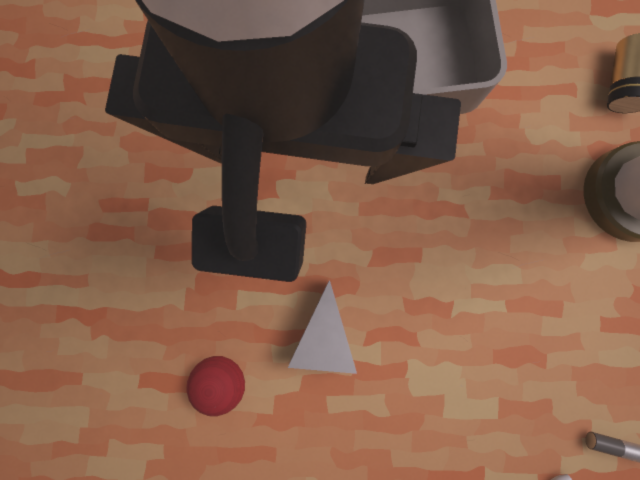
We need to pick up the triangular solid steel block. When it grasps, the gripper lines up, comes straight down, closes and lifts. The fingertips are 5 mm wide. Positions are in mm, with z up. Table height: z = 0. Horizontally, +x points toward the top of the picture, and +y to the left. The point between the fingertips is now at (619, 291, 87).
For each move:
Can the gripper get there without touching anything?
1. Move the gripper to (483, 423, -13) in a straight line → No
